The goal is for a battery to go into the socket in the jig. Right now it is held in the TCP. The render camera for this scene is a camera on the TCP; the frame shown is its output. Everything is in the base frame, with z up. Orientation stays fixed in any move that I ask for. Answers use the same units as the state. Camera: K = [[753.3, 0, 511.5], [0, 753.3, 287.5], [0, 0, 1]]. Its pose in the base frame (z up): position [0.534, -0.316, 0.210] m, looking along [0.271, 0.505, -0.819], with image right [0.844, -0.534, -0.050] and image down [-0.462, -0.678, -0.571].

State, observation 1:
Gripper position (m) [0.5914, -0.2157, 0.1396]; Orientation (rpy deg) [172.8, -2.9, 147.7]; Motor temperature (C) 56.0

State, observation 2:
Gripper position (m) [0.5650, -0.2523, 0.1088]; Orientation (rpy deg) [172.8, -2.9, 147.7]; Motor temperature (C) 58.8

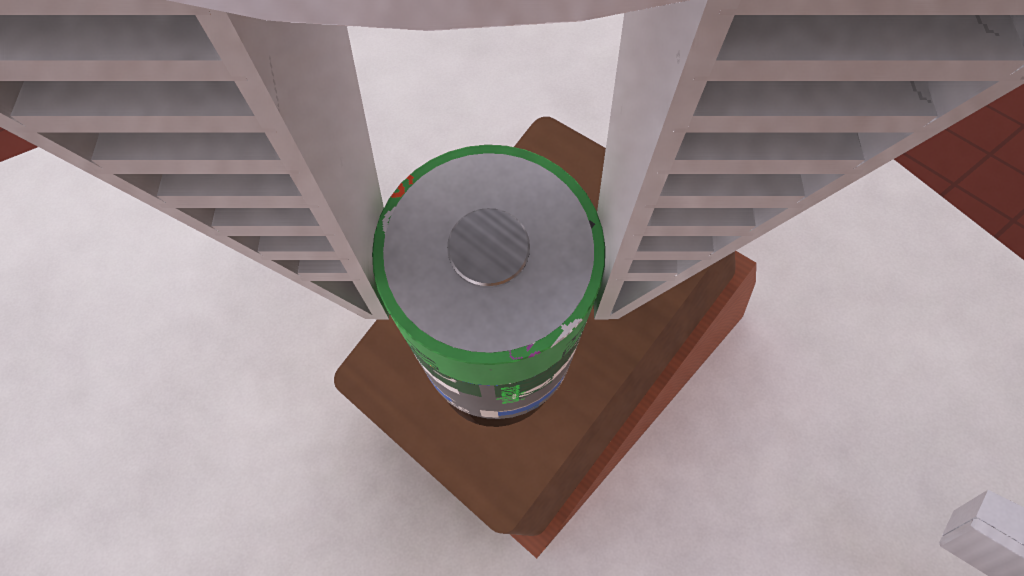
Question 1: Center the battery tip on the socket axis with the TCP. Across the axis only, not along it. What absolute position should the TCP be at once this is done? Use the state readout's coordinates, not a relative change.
[0.5598, -0.2444, 0.1077]
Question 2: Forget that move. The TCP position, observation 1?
[0.5914, -0.2157, 0.1396]
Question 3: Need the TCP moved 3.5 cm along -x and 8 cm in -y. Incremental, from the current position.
[-0.0350, -0.0800, 0.0000]
